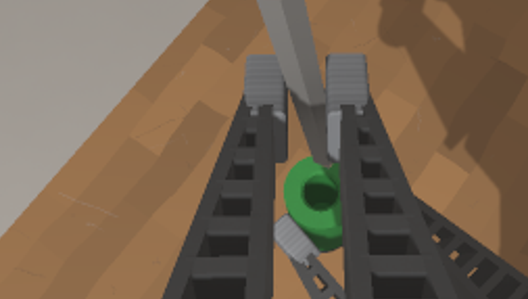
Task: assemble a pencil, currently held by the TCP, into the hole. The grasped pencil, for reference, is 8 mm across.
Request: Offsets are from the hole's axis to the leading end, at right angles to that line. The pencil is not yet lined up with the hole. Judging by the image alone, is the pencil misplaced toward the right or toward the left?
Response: Toward the right
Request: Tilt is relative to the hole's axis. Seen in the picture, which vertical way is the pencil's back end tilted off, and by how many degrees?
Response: Down, 1.6°
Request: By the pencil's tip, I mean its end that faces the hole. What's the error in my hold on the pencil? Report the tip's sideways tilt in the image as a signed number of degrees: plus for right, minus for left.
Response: 3.6°
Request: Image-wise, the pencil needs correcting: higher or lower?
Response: Lower
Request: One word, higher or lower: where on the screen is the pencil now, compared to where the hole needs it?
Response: higher
